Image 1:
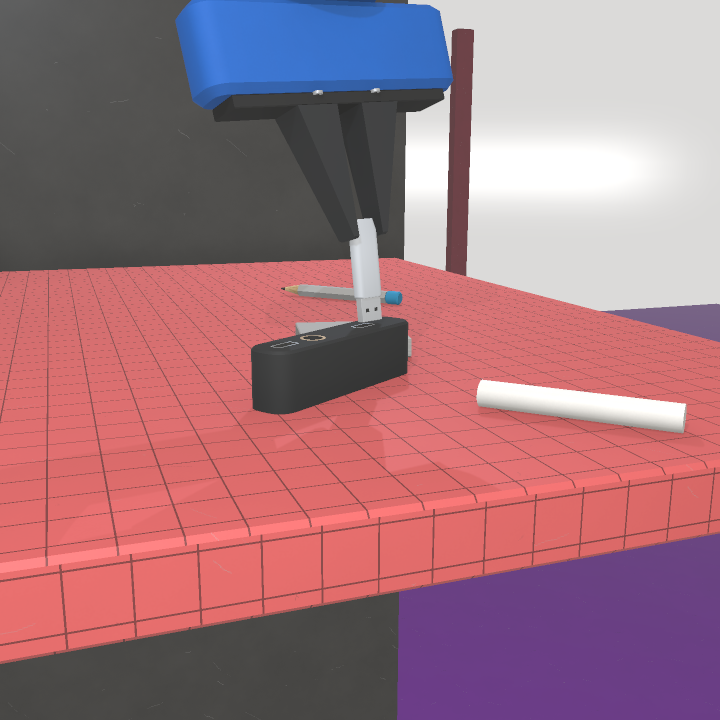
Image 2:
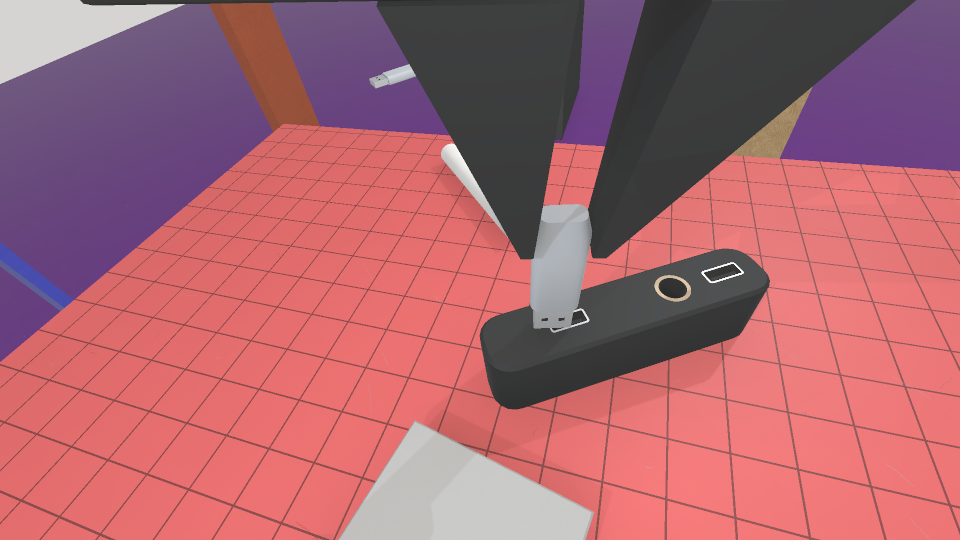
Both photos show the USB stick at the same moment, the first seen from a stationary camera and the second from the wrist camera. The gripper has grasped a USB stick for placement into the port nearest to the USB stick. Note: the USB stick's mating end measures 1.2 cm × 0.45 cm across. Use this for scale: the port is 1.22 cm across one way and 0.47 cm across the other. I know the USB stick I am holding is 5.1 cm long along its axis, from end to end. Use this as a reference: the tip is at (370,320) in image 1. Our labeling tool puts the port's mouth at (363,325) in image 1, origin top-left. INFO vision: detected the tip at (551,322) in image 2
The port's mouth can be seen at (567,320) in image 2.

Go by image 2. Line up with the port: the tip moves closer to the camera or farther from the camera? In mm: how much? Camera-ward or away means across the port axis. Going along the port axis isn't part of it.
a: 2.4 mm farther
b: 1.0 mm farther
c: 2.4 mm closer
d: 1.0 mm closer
a
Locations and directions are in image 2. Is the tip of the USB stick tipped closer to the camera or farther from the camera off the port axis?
farther
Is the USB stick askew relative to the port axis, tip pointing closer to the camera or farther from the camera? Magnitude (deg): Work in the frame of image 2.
farther, 6 degrees
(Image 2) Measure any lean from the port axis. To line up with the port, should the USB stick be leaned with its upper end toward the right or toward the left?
Its upper end should be leaned toward the left.
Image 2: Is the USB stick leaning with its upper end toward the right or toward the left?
Its upper end is leaning toward the right.
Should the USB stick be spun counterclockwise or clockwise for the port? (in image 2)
Counterclockwise
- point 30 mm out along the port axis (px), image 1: (363,265)
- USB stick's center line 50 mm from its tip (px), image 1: (361,220)
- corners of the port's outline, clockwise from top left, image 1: (352,326), (366,323), (374,324), (359,327)
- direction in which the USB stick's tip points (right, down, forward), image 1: [0.09, 0.98, 0.16]
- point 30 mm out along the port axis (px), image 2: (572,257)
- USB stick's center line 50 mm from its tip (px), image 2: (563,215)
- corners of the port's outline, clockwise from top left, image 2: (547,320), (581,309), (587,320), (553,331)
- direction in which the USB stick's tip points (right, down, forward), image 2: [0.06, 0.60, 0.80]
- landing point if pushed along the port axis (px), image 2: (551,325)
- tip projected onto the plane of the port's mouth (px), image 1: (370,323)
